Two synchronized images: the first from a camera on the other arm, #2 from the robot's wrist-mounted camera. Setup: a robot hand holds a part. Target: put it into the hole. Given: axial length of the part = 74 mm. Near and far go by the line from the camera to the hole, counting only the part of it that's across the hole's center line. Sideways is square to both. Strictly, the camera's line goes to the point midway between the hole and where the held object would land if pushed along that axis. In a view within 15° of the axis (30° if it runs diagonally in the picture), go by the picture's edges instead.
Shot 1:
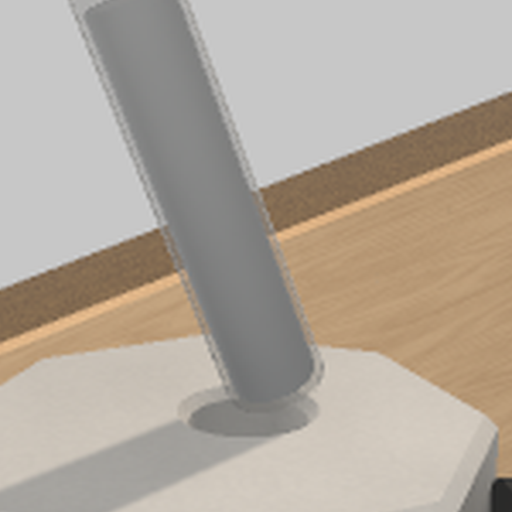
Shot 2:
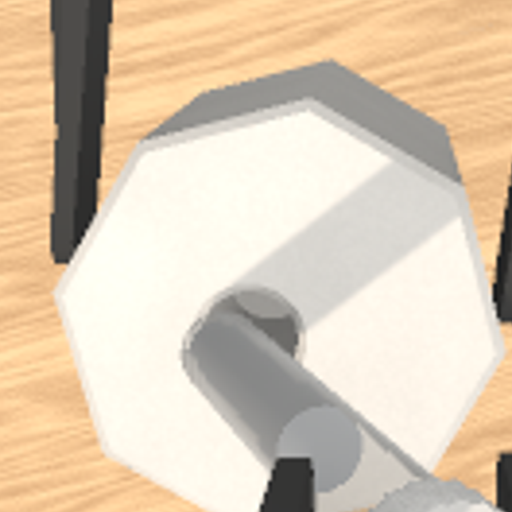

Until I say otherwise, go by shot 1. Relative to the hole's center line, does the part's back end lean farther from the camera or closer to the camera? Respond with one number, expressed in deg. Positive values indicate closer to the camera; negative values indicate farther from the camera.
6
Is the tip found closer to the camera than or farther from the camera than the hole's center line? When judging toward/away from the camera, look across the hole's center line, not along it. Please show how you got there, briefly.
Shot 1: tip at (279, 388), hole at (248, 409)
Shot 2: tip at (220, 350), hole at (248, 340)
Let g be the gap along the axis, d the offset away from shot 1's camera, and s the offset to the right in shot 1
s ≈ 3.1 mm
In shot 1 it looks 2.0 mm out along the axis: 0.93 g + 0.37 d = 2.0
In shot 2 it looks 2.2 mm out along the axis: 0.29 g + 0.94 d + 0.16 s = 2.2
Solving: g = 1.6 mm, d = 1.3 mm
=> Farther
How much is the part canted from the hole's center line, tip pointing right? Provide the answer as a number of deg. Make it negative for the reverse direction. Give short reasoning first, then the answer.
Tip at (279, 388)
30 mm back along its center line: (171, 111)
If it were straight, that would be at (278, 86)
The difference has a component of 106.2 px left
At about 10.81 px/mm, that's 106.2 / 10.81 = 9.8 mm
Its back end leans asin(9.8 / 30) = 19° that way, so its tip points right
=> 19
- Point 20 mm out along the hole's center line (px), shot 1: (246, 212)
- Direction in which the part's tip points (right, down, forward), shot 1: [0.35, 0.88, 0.33]
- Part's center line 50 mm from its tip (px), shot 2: (349, 479)
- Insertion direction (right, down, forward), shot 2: [-0.02, -0.18, 0.98]
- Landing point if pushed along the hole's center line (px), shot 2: (221, 346)
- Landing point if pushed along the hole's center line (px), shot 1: (279, 404)
